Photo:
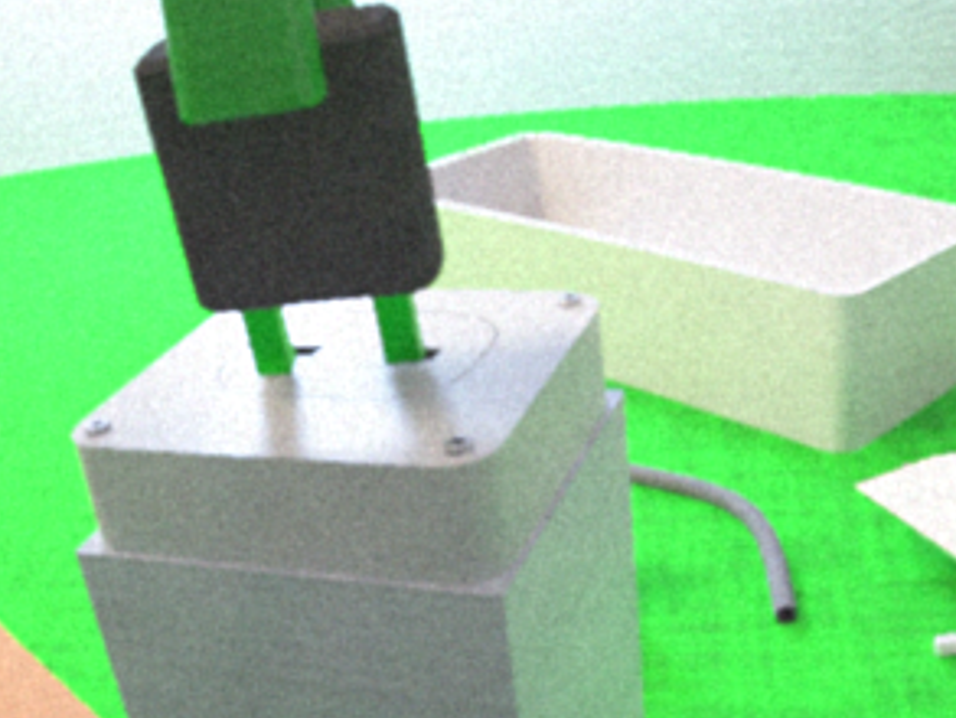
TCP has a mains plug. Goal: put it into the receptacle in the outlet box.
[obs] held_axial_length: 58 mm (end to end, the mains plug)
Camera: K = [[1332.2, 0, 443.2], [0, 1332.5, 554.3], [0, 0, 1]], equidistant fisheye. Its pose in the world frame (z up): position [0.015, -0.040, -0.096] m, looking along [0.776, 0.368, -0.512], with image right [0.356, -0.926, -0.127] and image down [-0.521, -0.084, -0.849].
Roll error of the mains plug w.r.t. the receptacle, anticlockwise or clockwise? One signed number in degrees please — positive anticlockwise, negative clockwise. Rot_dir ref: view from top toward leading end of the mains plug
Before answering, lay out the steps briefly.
Across its leading end, its midline runs from x=259, y=373 to x=424, y=358
Matched to the receptacle, that would run from x=266, y=363 to x=419, y=368
So it's rolled about 14° anticlockwise
=> 14
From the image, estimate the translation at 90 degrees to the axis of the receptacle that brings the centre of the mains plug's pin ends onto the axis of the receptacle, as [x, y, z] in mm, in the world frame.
[7.2, 0.5, 0.0]
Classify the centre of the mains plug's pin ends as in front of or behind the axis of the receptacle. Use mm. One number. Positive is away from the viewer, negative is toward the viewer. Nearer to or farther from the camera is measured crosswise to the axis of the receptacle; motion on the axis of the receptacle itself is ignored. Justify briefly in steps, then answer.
Leading end at x=340, y=365, receptacle at x=356, y=351
Gap along the axis ≈ 0.6 mm
Pushed straight in, it lands at x=341, y=368
Its miss has a component of 14.5 px toward the viewer
Scale that way ≈ 2.22 px/mm
Offset = 14.5 / 2.22 = 6.5 mm
=> -6.5
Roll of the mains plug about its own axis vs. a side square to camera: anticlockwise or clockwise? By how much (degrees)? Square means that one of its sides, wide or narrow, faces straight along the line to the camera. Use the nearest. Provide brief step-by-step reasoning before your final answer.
Across its leading end, its midline runs from x=259, y=373 to x=424, y=358
Square to the camera, that would run from x=257, y=385 to x=424, y=345
So it's rolled about 17° clockwise
=> 17° clockwise
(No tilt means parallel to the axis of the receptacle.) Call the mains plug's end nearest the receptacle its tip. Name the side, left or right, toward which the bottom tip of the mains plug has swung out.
right
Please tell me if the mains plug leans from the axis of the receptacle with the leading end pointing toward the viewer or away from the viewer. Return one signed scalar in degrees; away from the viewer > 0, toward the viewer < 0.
6
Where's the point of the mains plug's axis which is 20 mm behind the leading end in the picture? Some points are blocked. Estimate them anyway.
x=315, y=257
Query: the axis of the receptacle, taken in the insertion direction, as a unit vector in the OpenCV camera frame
[0.13, 0.85, 0.51]
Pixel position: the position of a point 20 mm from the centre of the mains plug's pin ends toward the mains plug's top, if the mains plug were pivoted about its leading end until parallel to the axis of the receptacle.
x=321, y=251
